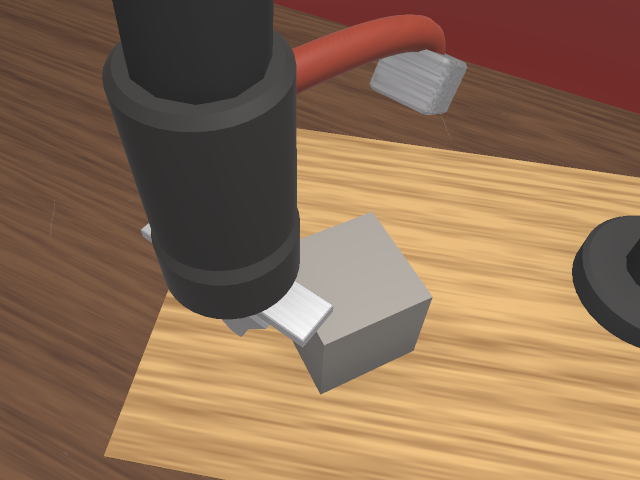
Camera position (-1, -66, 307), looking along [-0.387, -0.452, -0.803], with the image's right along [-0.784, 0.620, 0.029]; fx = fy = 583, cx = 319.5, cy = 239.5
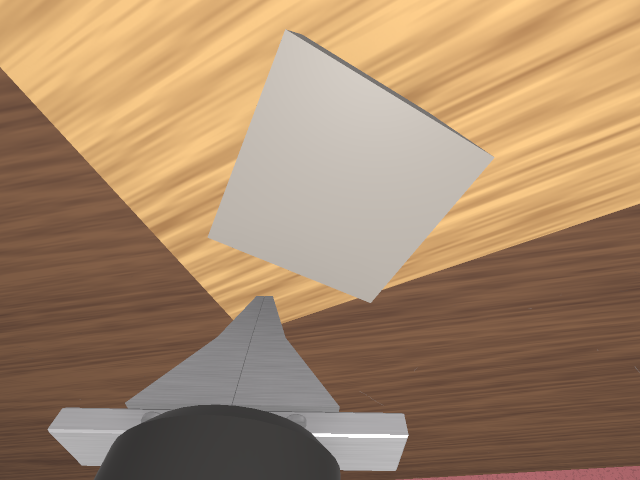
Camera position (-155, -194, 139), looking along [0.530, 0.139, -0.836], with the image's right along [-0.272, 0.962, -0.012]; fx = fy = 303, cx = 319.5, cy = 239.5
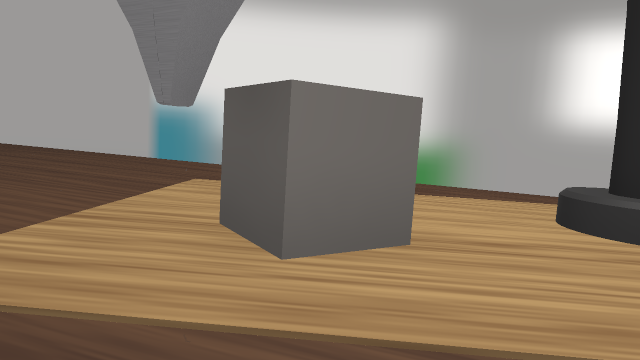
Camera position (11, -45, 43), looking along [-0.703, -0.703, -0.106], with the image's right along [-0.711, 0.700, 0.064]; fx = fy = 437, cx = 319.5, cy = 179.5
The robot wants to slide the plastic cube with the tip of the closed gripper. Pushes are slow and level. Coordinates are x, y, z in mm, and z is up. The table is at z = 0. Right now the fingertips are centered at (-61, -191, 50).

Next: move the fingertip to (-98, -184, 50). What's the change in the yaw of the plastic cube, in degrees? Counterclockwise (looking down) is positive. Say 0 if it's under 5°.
0

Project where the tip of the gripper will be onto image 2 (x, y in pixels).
(305, 236)

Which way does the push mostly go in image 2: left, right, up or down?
up

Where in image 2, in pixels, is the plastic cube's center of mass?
(335, 165)

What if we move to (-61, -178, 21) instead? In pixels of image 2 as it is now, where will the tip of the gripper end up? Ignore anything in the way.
(302, 267)

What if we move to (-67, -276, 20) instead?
(92, 207)

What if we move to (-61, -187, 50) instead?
(276, 306)
